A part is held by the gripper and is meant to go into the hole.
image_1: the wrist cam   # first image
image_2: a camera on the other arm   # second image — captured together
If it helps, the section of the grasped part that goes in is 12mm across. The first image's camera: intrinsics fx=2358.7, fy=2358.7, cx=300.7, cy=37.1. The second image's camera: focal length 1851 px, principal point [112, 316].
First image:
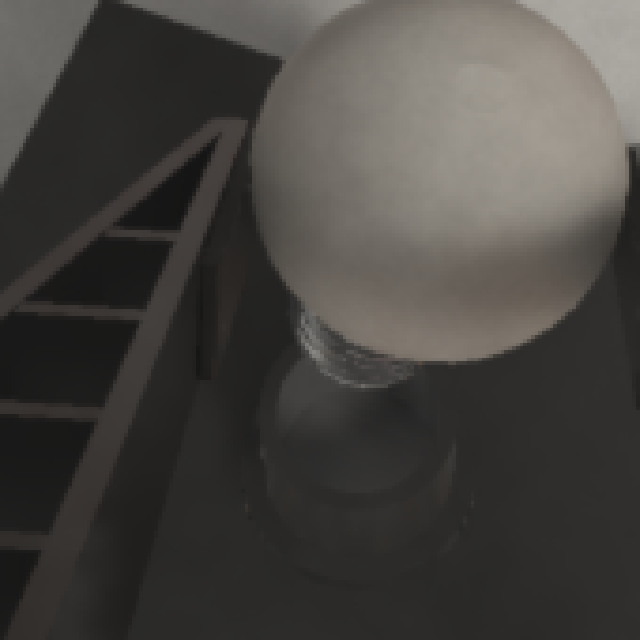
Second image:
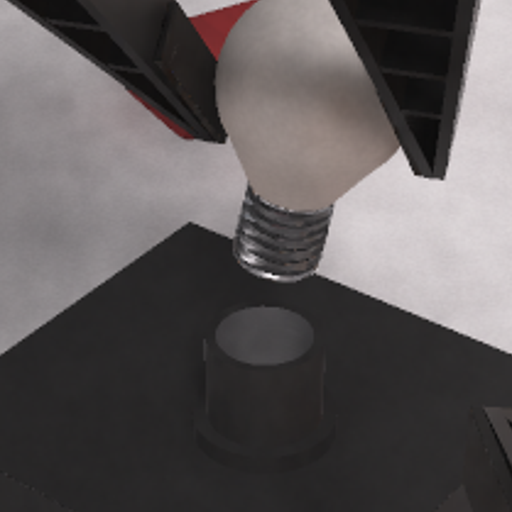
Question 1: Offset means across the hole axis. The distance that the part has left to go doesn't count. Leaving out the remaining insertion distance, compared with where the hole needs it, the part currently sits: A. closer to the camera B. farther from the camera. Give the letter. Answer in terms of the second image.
B

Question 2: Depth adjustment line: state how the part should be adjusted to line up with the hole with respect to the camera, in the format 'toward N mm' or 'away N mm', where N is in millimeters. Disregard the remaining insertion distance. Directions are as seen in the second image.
toward 3.8 mm

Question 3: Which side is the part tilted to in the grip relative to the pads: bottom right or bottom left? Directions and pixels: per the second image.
Left

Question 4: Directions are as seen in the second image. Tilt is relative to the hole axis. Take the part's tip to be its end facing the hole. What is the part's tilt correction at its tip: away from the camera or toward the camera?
The tip needs 3° toward the camera.

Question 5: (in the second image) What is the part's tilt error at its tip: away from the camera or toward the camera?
The tip is off by 3° away from the camera.

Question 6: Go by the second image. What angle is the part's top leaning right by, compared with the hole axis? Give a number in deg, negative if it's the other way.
+11

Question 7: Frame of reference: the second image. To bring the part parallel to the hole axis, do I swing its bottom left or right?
Right

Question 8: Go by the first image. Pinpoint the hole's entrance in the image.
[357, 413]

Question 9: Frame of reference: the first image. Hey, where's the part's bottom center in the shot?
[362, 319]

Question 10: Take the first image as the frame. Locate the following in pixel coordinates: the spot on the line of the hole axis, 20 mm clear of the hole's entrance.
[356, 321]

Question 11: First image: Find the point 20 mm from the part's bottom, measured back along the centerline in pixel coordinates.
[416, 214]

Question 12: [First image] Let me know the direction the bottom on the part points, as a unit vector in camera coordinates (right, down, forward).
[-0.17, 0.47, 0.87]

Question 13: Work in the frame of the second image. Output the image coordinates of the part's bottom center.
[275, 256]

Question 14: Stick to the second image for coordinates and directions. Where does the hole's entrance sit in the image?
[264, 335]

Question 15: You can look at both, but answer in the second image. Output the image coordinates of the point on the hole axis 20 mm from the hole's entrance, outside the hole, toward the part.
[265, 209]

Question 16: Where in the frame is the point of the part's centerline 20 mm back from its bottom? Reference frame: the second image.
[306, 131]

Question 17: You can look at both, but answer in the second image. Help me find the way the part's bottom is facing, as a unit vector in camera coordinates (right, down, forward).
[-0.14, 0.77, 0.63]

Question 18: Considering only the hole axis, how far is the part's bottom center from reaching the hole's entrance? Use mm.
10.2 mm

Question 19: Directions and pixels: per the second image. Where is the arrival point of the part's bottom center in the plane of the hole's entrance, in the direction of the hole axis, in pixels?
[274, 318]

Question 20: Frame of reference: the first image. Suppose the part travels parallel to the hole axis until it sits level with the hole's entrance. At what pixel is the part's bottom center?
[362, 365]
